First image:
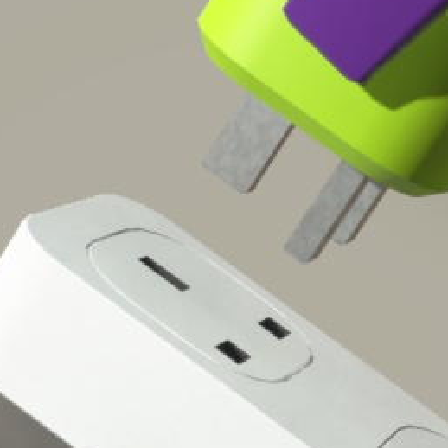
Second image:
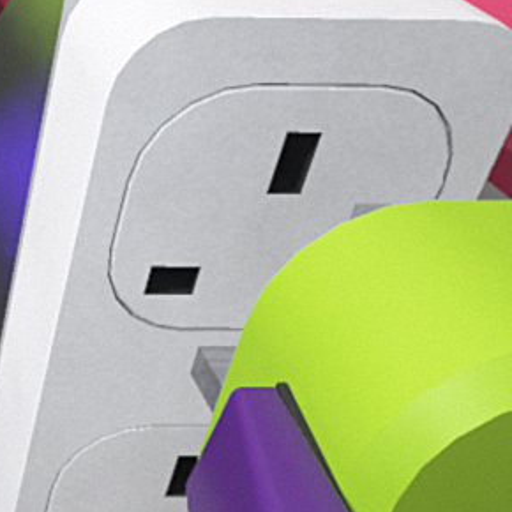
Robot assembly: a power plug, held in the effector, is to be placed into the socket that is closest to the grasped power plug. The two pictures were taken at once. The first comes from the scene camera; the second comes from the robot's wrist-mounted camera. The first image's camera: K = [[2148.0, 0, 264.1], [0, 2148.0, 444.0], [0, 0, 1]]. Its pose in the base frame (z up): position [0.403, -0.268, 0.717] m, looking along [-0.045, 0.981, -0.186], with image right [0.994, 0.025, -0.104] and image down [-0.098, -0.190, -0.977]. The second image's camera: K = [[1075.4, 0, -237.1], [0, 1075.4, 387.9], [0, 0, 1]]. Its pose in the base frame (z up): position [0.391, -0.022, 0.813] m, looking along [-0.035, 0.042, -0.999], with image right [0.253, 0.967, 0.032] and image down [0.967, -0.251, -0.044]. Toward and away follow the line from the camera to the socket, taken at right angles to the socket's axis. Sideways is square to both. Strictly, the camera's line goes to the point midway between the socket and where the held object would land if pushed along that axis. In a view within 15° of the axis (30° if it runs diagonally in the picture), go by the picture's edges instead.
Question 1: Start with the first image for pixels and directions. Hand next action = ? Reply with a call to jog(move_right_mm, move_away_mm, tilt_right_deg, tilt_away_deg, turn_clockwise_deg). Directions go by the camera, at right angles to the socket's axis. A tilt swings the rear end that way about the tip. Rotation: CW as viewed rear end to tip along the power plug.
jog(-0.2, 0.0, 0, 0, 0)
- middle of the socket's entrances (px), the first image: [203, 302]
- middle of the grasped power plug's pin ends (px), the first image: [266, 208]
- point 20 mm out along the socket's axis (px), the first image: [274, 193]
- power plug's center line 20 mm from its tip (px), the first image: [340, 96]
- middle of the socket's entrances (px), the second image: [275, 217]
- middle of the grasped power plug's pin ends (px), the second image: [335, 291]
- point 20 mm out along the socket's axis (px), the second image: [345, 302]
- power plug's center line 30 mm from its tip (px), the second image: [478, 463]
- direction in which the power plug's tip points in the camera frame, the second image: [-0.02, -0.61, 0.79]
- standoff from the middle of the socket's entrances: 17.4 mm
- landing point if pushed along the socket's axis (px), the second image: [274, 218]
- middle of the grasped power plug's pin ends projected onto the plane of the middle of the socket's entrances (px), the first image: [204, 303]
